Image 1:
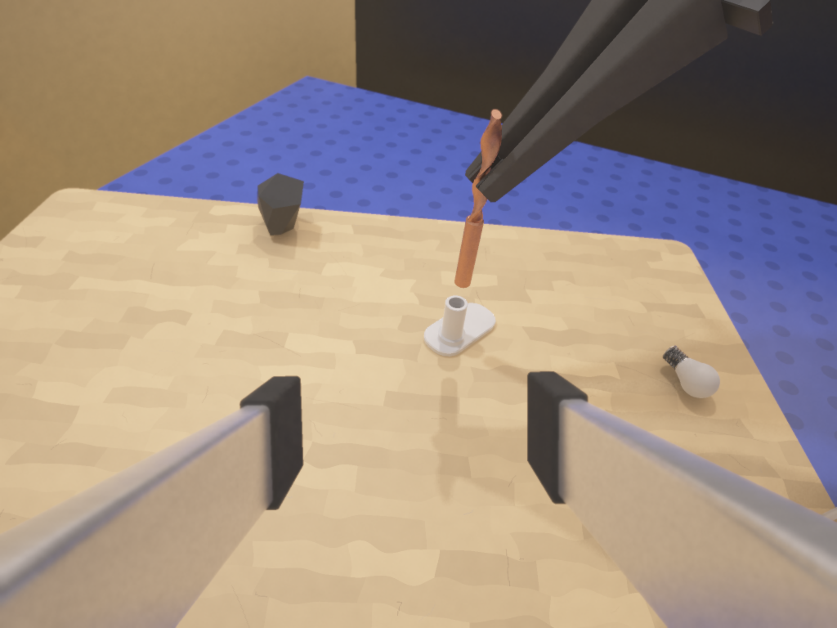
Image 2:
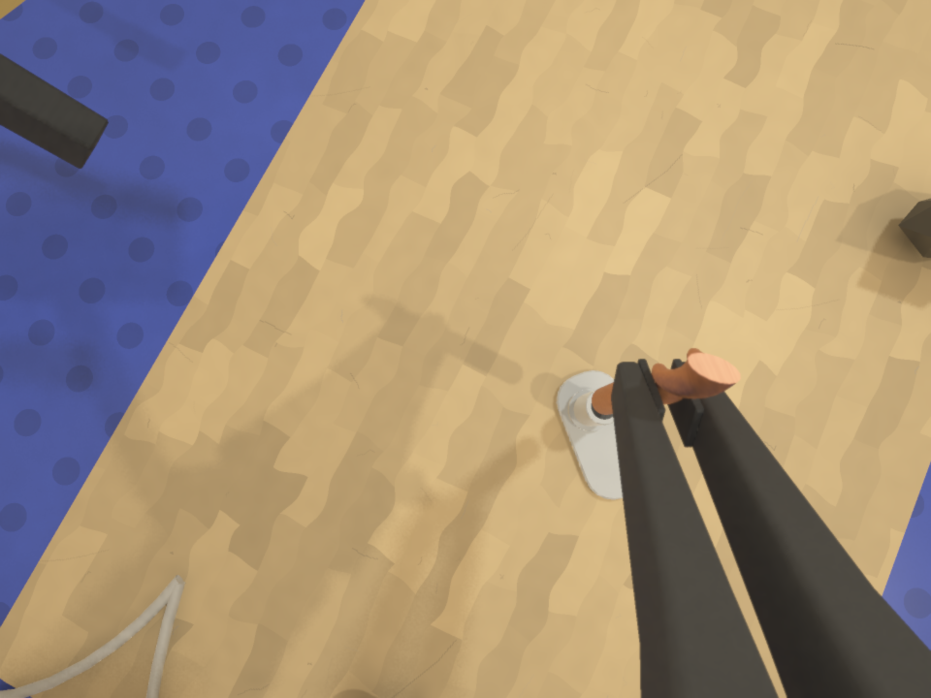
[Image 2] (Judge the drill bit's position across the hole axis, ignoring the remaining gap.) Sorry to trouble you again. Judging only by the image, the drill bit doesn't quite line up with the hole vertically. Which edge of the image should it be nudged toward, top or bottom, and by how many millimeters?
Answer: Bottom, 0.8 mm
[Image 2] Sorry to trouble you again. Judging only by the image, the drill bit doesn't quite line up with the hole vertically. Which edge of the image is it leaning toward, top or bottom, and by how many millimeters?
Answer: Top, 0.8 mm
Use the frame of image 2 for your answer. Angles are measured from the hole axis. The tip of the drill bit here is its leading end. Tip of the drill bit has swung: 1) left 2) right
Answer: 2
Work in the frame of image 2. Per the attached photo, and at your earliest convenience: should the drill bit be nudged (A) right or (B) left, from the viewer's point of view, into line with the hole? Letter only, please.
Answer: A
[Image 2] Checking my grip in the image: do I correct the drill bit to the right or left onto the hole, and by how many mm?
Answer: Right, 4.0 mm
